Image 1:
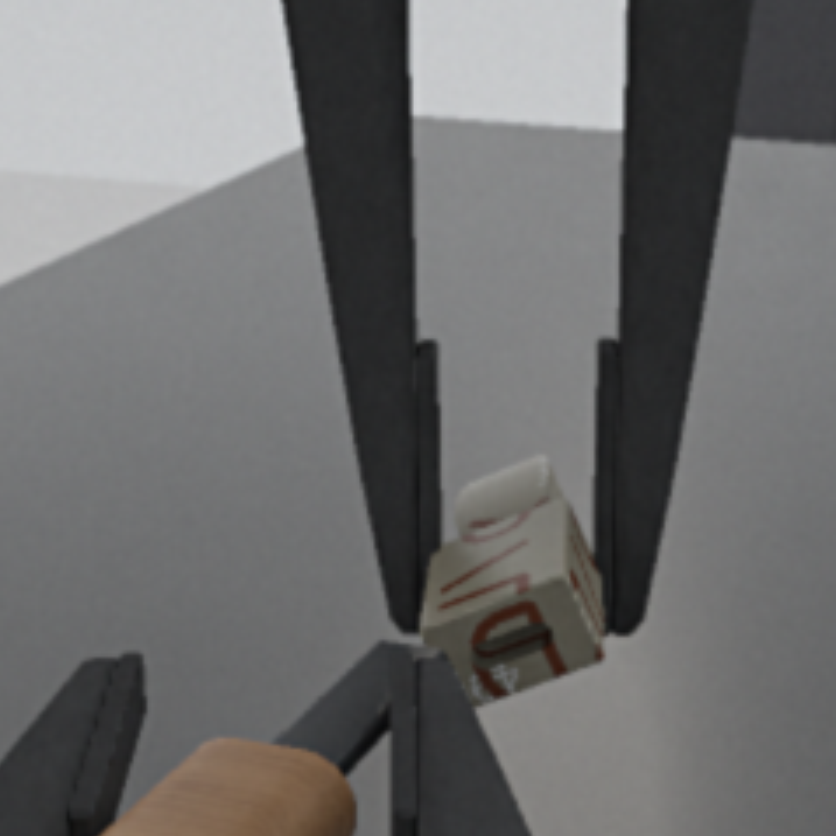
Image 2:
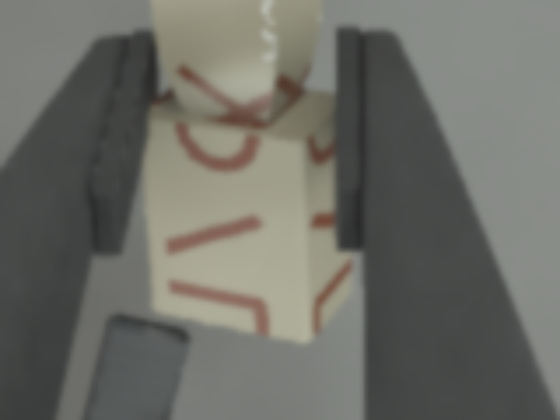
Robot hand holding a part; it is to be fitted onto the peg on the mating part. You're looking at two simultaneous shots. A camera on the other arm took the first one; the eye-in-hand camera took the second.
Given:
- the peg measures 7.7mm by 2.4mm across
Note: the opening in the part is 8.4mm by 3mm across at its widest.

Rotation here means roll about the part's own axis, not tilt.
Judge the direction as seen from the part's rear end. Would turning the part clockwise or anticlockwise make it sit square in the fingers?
Anticlockwise
